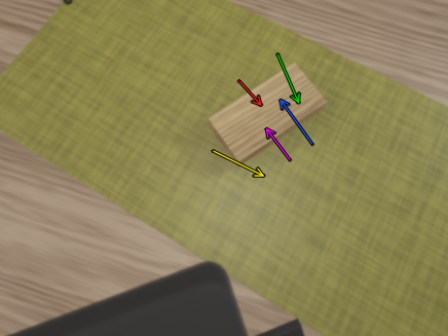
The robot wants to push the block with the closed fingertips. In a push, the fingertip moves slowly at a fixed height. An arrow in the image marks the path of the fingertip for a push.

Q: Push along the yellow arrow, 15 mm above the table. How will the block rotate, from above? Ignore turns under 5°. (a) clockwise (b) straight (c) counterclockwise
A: c
